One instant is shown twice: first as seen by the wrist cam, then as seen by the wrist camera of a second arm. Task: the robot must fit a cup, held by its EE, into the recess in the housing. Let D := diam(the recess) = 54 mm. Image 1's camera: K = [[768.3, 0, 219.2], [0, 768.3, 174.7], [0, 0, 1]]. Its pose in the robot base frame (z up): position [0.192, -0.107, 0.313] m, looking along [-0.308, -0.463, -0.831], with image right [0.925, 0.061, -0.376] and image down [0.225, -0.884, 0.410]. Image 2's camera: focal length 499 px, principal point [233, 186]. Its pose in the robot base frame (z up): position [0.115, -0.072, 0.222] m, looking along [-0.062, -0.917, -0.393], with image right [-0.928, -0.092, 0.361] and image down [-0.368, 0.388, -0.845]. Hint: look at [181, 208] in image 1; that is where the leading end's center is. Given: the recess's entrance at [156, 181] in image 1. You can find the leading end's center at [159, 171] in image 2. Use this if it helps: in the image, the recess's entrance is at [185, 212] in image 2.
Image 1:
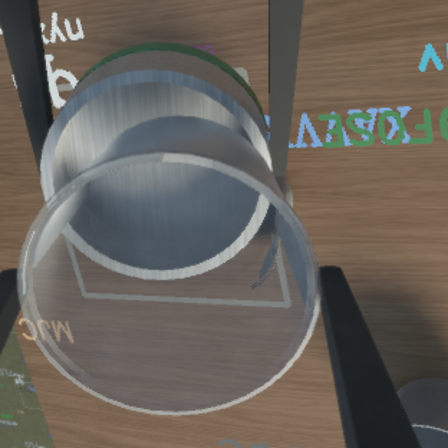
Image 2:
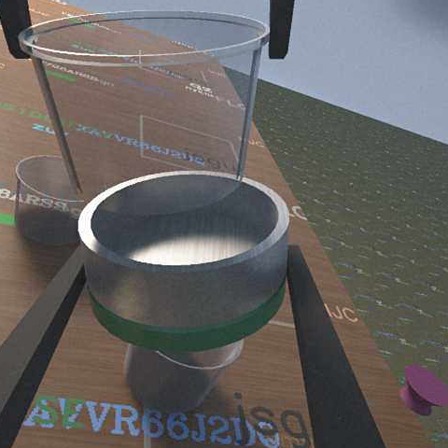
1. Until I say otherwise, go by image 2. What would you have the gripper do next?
Swing the cup's tail end 2° further from the camera, pivoting on its leading end. Move the cup 6.8 mm to the right and 2.8 mm nearer to the camera. Then push it straight in.
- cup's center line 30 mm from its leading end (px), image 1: [172, 270]
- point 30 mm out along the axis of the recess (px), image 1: [144, 239]
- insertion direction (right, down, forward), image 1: [0.02, -0.42, 0.91]
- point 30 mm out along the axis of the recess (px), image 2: [181, 112]
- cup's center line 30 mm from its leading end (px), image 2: [151, 66]
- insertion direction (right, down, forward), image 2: [0.00, 0.90, 0.43]
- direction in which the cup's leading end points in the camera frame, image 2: [0.00, 0.89, 0.46]
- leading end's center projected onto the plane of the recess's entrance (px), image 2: [161, 209]
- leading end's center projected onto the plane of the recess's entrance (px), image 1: [184, 187]
